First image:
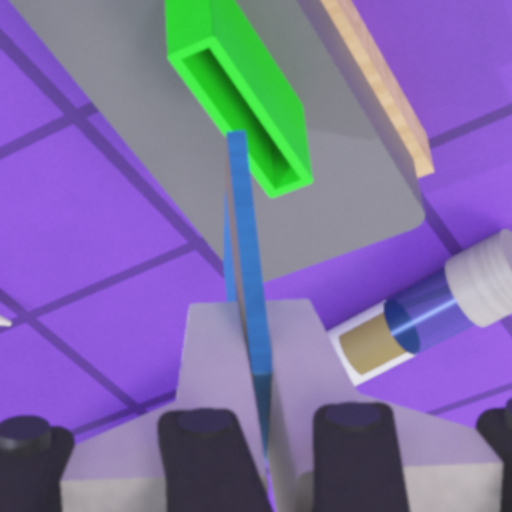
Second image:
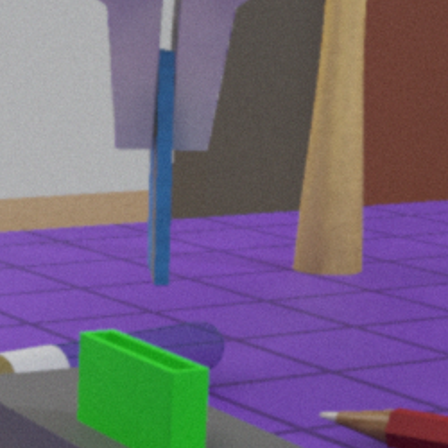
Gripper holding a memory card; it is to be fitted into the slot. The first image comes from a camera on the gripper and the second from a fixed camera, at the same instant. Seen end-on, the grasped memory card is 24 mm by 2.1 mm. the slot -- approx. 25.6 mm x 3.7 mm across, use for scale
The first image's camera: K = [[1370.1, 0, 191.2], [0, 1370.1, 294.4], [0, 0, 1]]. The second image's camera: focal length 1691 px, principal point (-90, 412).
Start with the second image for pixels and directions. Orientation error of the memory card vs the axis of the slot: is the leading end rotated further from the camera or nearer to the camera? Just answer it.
Nearer
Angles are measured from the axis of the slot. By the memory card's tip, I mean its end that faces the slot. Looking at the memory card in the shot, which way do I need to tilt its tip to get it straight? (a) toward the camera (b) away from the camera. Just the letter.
b
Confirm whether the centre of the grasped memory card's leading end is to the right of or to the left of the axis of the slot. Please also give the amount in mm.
Right, 1.9 mm
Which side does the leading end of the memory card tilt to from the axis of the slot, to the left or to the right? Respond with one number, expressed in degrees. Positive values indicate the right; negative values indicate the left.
1
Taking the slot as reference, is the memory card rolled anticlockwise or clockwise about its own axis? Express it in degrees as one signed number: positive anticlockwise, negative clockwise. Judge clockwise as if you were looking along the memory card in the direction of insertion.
-27
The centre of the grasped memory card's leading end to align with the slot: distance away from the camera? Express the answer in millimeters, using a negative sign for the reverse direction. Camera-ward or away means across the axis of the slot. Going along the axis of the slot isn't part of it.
-1.9
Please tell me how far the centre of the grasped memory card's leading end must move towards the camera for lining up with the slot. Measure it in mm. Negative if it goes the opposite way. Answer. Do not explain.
1.9
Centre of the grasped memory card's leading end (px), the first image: (233, 200)
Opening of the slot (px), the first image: (244, 122)
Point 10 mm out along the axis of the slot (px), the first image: (249, 183)
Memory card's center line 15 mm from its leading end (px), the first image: (244, 303)
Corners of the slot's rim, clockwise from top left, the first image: (180, 59), (209, 46), (301, 179), (275, 189)
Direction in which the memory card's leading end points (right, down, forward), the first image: [-0.06, -0.80, 0.59]
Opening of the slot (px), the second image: (141, 350)
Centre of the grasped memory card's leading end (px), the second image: (157, 274)
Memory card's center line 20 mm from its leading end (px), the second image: (160, 135)
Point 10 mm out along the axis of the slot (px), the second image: (144, 282)
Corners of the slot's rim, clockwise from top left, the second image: (89, 333), (111, 331), (198, 368), (175, 370)
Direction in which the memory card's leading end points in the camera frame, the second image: [0.01, 0.98, 0.22]
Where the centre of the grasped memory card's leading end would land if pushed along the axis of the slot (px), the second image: (154, 347)
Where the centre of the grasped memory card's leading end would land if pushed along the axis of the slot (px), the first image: (227, 133)
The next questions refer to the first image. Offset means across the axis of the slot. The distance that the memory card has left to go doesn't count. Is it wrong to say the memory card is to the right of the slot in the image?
Yes
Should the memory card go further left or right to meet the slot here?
right
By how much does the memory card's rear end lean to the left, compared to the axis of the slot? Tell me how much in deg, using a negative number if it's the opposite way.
-1
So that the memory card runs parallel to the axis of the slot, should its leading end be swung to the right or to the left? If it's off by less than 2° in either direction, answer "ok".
ok
